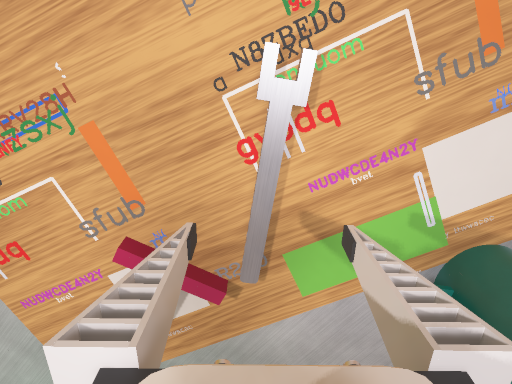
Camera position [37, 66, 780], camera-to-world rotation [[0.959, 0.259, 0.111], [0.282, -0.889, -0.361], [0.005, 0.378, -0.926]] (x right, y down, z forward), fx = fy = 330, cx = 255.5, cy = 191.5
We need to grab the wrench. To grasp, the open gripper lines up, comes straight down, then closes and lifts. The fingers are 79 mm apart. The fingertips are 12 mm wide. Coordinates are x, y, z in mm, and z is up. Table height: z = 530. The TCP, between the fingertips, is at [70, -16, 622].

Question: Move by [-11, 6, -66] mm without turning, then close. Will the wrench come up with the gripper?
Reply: No.

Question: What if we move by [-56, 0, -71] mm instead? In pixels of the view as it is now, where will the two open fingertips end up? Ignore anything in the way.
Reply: [136, 164] and [246, 166]

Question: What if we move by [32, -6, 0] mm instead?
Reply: [251, 255] and [392, 256]

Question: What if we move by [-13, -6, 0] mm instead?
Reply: [170, 236] and [315, 238]

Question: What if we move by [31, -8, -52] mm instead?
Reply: [248, 217] and [360, 218]
